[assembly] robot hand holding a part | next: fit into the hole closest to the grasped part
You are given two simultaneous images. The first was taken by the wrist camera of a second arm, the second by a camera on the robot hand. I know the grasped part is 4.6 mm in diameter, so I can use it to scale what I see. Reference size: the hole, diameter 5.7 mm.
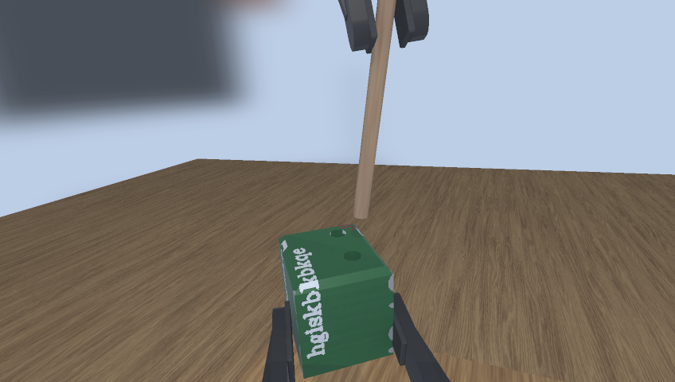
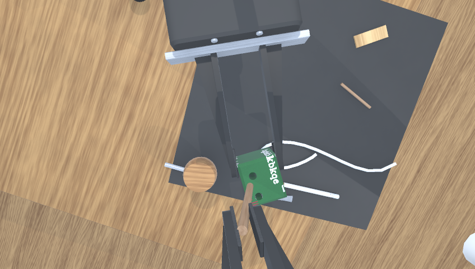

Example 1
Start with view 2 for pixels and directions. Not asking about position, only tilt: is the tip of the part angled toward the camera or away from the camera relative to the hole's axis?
Away

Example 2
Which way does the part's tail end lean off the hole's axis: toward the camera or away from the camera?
Toward

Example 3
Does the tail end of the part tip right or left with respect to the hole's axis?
Left

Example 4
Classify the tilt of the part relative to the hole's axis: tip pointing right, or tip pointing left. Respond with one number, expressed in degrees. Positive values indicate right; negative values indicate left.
7.0

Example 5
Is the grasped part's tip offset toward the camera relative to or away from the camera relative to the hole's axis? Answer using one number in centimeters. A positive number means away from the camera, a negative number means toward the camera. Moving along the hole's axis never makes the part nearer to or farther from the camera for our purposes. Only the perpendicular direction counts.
0.25
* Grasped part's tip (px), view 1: (360, 215)
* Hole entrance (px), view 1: (352, 255)
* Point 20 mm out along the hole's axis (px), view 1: (349, 195)
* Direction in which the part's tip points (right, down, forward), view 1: [-0.09, 0.92, 0.38]
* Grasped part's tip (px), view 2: (250, 186)
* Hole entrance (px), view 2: (252, 176)
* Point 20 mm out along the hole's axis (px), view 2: (255, 184)
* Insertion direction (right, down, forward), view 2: [-0.04, -0.12, 0.99]
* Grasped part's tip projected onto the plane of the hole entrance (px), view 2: (248, 180)
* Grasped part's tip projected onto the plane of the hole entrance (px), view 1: (361, 249)
